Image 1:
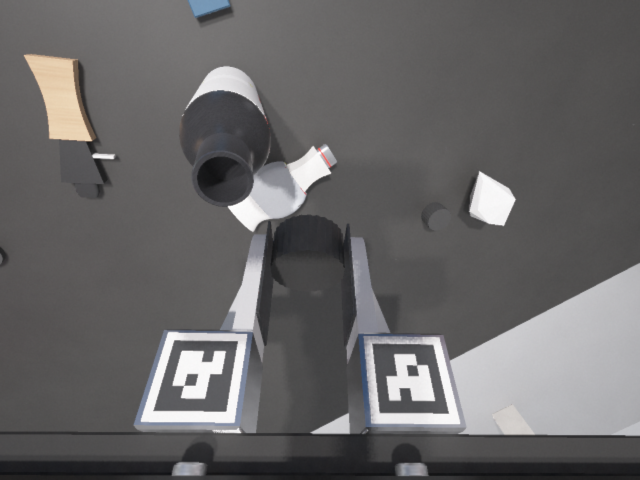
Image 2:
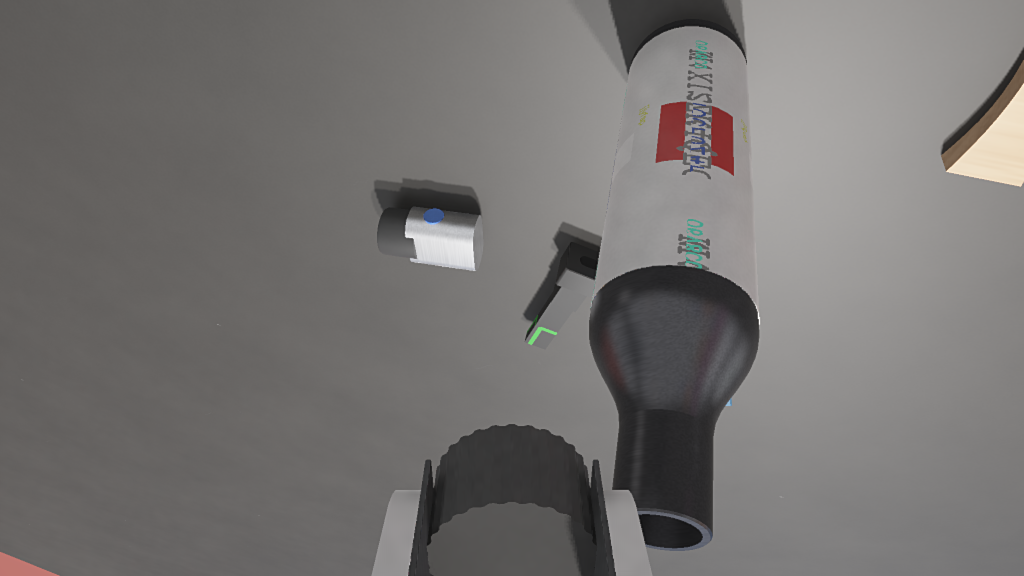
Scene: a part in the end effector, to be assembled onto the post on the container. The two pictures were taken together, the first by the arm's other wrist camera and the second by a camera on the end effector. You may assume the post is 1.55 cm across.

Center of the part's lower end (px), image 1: (308, 238)
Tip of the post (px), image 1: (223, 180)
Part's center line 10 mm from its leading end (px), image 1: (307, 266)
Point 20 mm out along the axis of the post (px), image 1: (220, 217)
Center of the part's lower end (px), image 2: (512, 480)
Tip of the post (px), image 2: (659, 531)
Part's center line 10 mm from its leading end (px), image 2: (512, 545)
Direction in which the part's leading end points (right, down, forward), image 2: [0.00, -0.53, 0.85]
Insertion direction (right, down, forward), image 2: [0.20, -0.75, 0.63]
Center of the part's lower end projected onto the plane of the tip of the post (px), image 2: (517, 453)
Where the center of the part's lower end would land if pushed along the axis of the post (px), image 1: (306, 231)
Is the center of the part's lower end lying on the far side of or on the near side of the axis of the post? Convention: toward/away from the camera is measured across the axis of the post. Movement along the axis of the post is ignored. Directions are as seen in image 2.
Near side
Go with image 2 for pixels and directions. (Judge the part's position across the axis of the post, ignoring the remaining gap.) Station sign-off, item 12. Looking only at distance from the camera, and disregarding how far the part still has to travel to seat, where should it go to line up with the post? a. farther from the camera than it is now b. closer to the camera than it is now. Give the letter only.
a
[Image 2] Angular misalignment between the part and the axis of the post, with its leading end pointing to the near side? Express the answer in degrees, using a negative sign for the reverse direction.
-18
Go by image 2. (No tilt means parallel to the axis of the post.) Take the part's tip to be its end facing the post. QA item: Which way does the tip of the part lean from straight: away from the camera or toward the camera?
The tip leans 18° away from the camera.
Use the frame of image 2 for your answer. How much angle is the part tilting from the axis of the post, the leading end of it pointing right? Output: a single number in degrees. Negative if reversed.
-12
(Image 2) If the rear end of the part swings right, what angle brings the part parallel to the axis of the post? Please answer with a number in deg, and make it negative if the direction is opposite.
-12
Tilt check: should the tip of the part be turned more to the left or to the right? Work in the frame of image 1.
left
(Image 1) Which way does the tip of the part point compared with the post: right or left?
Right
